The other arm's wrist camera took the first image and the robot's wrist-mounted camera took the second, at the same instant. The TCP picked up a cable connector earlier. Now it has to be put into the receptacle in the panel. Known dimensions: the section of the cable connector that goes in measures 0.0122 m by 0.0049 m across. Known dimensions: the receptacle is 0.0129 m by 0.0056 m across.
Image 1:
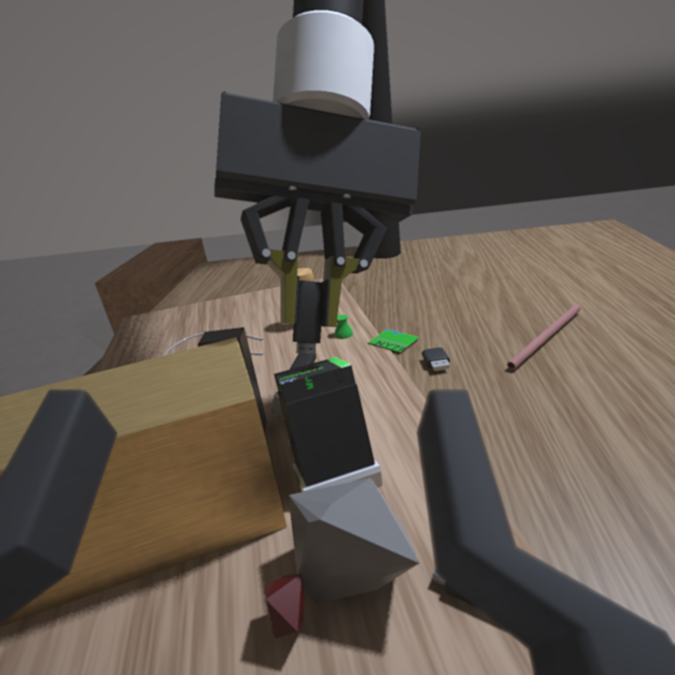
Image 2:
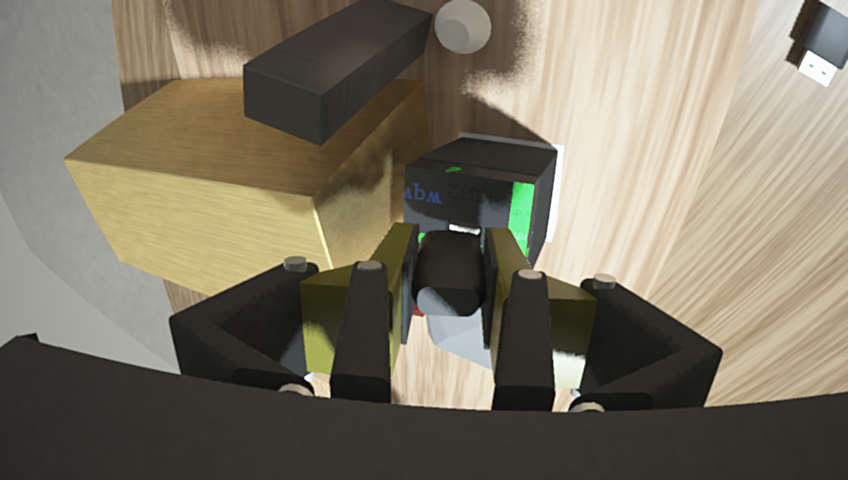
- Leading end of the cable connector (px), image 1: (305, 353)
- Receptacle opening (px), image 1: (310, 369)
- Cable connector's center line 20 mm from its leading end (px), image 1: (307, 322)
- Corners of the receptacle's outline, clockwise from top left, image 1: (299, 371), (319, 365), (321, 367), (301, 372)
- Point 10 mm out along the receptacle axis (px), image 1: (306, 353)
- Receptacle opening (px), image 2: (463, 230)
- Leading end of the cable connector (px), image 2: (451, 237)
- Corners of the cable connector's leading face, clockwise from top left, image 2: (432, 229), (471, 231), (470, 246), (432, 244)
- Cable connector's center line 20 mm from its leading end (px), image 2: (450, 260)
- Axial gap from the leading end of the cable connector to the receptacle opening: 10.1 mm
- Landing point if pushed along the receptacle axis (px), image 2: (461, 227)
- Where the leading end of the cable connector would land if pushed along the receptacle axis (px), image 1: (309, 369)
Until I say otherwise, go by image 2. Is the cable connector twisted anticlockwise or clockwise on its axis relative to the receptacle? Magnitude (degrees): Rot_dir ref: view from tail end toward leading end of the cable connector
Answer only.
1.5 deg anticlockwise
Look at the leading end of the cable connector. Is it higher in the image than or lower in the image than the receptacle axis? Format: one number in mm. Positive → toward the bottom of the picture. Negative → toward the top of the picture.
-0.8
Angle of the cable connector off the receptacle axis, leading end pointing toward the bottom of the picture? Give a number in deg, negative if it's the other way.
3.0
